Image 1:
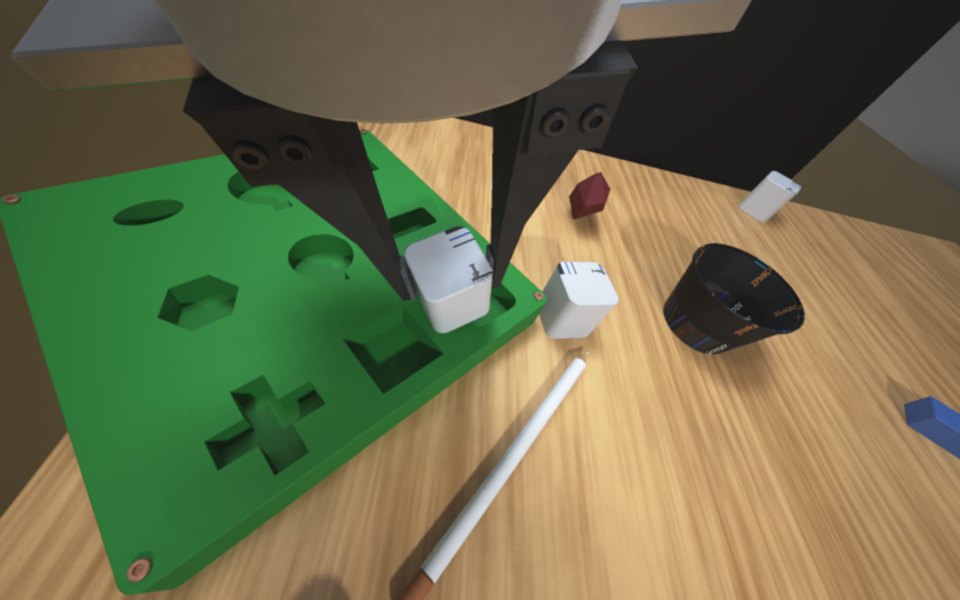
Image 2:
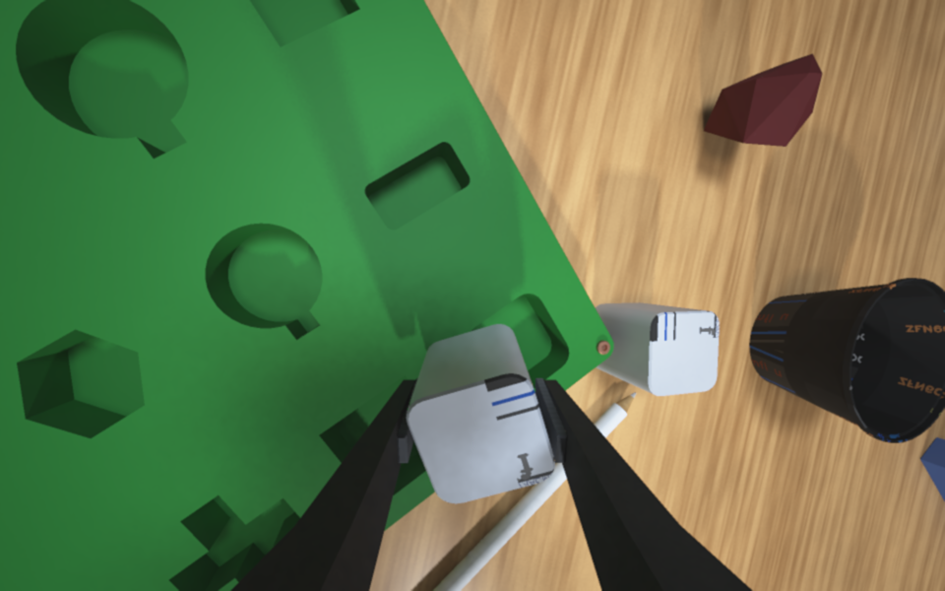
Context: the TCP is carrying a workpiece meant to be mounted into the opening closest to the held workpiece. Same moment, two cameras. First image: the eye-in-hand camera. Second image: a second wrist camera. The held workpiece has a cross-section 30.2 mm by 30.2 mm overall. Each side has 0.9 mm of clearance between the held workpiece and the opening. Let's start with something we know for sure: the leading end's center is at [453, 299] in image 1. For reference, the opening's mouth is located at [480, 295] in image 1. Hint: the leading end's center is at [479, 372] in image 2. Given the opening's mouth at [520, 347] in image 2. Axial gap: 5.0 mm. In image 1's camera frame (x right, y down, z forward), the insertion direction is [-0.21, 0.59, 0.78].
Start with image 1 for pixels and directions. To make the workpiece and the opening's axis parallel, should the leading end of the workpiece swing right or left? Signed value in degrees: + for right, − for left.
-9
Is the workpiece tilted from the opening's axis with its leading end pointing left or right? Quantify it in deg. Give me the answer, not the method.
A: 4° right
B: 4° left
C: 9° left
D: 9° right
D
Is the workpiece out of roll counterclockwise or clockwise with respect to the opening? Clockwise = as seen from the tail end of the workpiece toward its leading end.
Clockwise
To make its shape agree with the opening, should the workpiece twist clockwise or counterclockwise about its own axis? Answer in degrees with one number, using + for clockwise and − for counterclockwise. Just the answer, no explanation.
-14
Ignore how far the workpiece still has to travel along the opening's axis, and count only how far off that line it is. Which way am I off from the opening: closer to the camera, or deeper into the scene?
Closer to the camera.
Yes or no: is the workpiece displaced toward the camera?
Yes
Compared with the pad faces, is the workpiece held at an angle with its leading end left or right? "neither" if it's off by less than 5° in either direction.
neither
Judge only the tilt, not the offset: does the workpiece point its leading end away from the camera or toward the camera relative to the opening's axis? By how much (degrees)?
14° away
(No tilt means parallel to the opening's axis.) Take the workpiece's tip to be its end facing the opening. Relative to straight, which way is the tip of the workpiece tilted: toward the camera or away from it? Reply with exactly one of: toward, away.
away
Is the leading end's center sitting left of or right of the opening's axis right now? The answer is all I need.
Left
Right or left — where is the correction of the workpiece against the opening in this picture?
Right
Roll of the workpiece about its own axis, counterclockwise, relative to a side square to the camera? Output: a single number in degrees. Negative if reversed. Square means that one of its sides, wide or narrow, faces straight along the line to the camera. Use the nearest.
+18
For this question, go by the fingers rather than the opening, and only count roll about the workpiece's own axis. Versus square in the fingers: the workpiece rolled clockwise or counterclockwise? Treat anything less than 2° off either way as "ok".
Counterclockwise
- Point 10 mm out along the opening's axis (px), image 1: [484, 283]
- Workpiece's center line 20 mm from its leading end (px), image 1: [450, 280]
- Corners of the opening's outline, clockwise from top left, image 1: [438, 287], [482, 264], [520, 302], [478, 330]
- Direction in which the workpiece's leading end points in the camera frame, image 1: [-0.01, 0.43, 0.90]
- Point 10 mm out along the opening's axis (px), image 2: [531, 354]
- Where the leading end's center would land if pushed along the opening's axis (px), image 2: [475, 368]
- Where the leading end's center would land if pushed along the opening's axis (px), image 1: [451, 305]
